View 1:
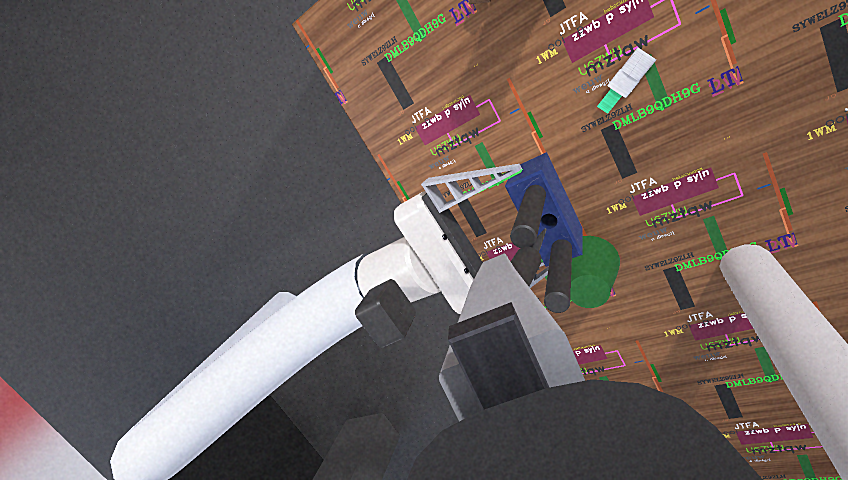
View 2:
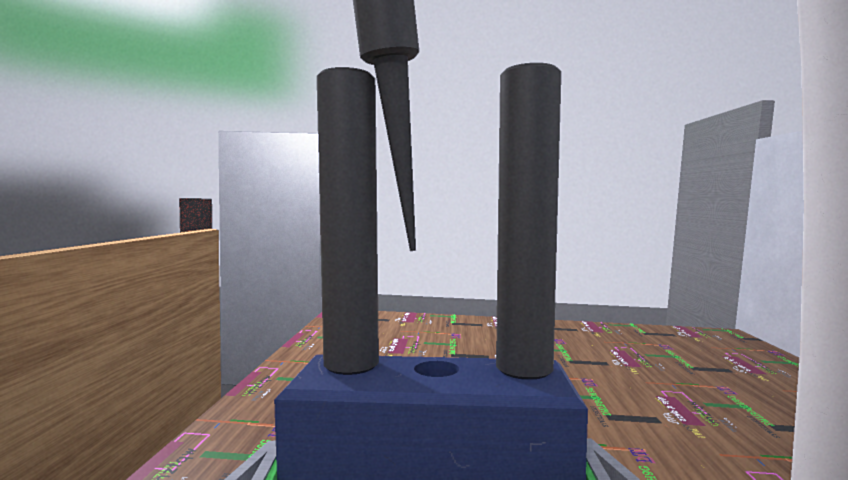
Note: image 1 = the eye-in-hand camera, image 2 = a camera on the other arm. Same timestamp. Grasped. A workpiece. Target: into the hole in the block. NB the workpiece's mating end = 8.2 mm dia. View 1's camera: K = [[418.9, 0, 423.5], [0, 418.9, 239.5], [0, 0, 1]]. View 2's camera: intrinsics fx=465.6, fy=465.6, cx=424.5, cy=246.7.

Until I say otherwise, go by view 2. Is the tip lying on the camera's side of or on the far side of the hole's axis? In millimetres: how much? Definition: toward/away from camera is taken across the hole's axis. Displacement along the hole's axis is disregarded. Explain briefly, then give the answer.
View 2: tip at [413, 250], hole at [436, 368]
View 1: tip at [545, 229], hole at [548, 221]
Let g be the gap along the axis, d the offset away from view 2's camera, and s the offset to the right in view 2
s ≈ -5.9 mm
In view 2 it looks 28.5 mm out along the axis: 0.94 g + 0.35 d + 0.01 s = 28.5
In view 1 it looks -1.2 mm across the axis (right is positive): 0.8 d + 0.6 s = -1.2
Solving: g = 29.3 mm, d = 2.9 mm
Final answer: 2.9 mm to the far side

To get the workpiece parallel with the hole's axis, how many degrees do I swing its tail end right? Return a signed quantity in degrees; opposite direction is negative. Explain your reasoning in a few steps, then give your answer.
Tip at [413, 250]
50 mm back along its center line: [388, 39]
If it were straight, that would be at [412, 42]
The difference has a component of 23.2 px left
At about 4.26 px/mm, that's 23.2 / 4.26 = 5.4 mm
Its tail end leans asin(5.4 / 50) = 6° that way, so its tip points right
Final answer: +6

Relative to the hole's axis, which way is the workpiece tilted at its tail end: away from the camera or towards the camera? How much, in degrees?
4° towards
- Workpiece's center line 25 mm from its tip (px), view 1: [536, 244]
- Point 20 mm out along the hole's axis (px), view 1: [546, 233]
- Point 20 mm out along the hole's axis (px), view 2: [436, 289]
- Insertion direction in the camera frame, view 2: [0.00, 0.99, 0.10]
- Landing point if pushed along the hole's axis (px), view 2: [413, 364]
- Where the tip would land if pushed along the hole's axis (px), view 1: [548, 212]

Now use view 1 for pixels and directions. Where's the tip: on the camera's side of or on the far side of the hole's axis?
Camera's side

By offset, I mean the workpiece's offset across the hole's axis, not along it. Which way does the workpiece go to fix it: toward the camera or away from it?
Away from the camera, 6.4 mm.
